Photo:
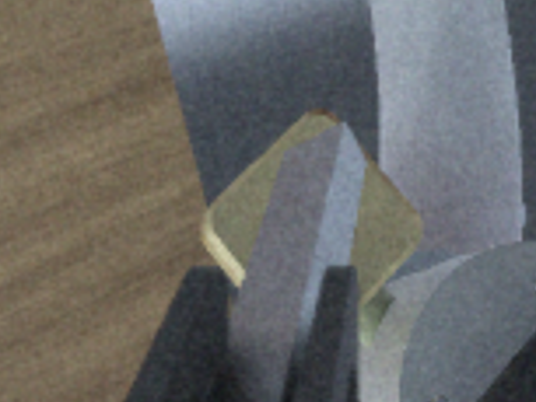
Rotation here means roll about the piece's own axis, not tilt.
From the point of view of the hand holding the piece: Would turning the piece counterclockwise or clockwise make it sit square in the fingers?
clockwise

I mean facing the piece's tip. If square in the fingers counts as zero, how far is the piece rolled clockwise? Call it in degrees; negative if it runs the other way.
28

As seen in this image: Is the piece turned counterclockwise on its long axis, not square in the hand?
yes

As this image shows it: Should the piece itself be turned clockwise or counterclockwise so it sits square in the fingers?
clockwise
